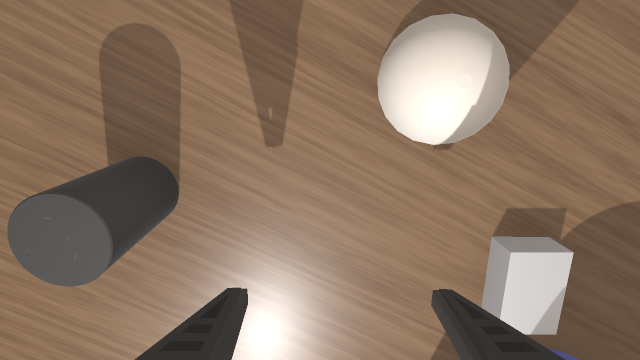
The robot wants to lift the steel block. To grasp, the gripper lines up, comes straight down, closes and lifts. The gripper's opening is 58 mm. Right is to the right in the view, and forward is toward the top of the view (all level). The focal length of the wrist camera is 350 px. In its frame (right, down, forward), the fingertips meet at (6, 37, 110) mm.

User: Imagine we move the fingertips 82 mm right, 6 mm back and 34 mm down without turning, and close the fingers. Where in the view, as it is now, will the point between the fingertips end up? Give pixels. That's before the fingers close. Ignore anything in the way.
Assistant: (530, 260)

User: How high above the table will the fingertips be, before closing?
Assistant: 12 mm

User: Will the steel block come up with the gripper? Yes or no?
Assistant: Yes

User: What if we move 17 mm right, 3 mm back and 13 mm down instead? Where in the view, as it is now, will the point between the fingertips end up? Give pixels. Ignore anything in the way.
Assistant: (385, 282)

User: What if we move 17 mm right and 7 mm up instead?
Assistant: (400, 308)

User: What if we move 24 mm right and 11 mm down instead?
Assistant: (407, 276)

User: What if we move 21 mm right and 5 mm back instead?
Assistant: (406, 310)

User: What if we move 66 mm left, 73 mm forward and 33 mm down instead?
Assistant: (147, 59)

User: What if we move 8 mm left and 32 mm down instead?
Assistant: (314, 251)

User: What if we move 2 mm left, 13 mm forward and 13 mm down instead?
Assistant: (333, 239)
